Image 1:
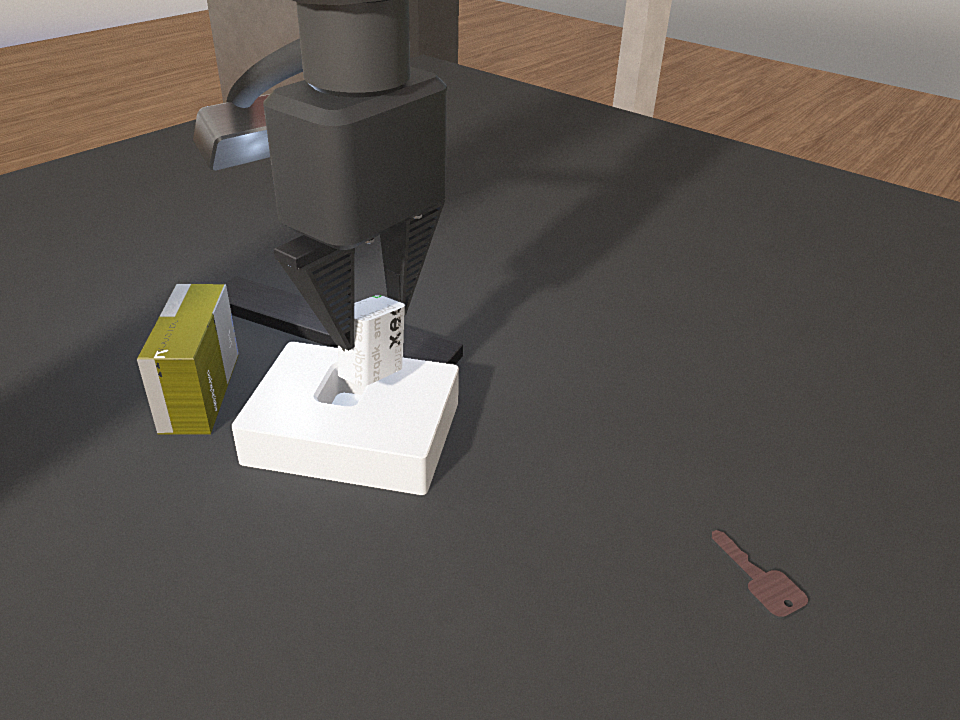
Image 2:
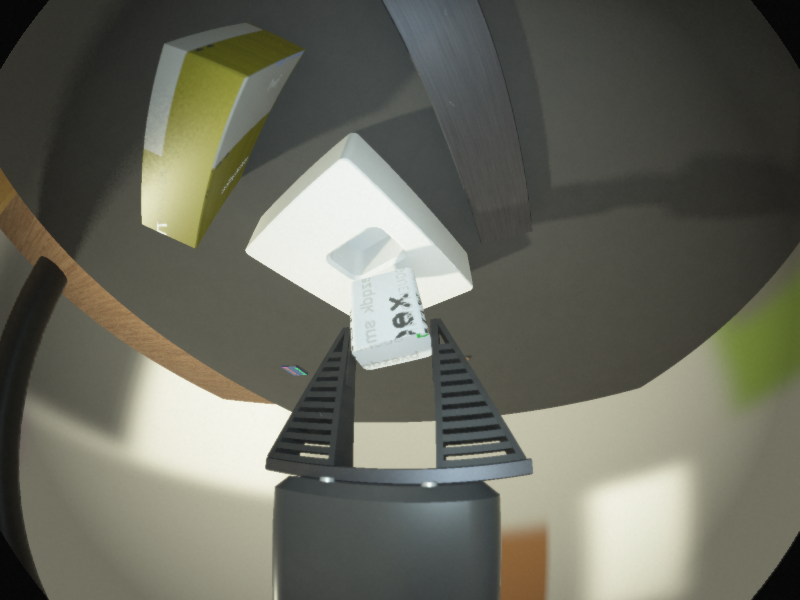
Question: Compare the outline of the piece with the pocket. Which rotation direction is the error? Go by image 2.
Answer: Clockwise

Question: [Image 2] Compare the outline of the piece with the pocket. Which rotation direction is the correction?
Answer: Counterclockwise

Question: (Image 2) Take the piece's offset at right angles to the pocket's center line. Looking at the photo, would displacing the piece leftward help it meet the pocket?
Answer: Yes

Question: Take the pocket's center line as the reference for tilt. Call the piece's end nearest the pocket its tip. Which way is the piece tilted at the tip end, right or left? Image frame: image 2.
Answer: Left

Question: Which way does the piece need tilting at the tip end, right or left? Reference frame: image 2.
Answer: Right

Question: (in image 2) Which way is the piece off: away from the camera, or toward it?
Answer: away

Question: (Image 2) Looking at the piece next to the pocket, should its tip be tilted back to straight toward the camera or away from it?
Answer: Its tip should be tilted back toward the camera.
